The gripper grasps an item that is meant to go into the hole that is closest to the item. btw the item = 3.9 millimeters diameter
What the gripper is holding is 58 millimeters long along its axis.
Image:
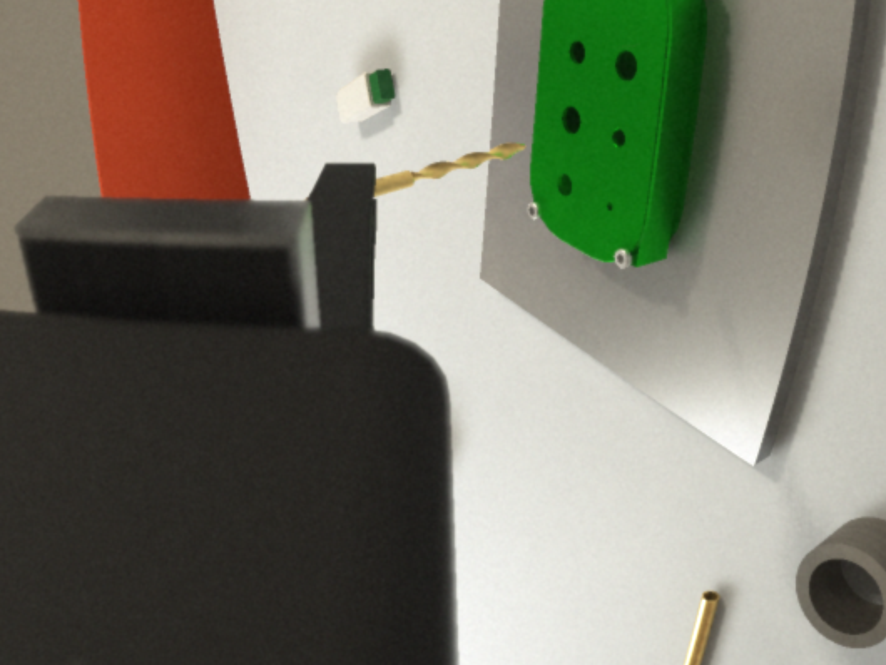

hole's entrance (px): (618, 138)
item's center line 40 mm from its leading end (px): (379, 186)
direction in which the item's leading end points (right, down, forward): [0.85, -0.22, 0.48]
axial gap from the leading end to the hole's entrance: 34.9 mm
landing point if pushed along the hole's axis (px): (621, 133)
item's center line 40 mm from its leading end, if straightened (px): (377, 166)
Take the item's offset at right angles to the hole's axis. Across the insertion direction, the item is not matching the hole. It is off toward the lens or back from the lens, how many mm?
Toward the lens, 1.3 mm.
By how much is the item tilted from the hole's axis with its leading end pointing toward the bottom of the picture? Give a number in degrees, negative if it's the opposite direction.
-7
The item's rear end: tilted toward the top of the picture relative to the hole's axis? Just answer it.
no
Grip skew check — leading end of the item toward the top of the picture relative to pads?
yes
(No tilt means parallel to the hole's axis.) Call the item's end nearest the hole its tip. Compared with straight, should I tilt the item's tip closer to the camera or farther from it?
Farther from the camera.
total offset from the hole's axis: 1.8 mm
